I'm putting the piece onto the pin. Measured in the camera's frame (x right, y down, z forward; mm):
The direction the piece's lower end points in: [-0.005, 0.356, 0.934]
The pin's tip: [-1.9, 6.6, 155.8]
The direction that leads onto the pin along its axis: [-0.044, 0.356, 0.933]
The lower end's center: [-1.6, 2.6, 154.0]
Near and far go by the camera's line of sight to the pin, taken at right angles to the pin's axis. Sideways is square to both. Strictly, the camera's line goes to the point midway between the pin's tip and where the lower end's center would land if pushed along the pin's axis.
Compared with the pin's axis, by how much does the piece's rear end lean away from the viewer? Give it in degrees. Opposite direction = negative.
0

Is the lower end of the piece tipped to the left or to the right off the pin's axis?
Right

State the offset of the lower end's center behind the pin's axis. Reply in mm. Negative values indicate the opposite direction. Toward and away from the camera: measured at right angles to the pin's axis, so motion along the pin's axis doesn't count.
3
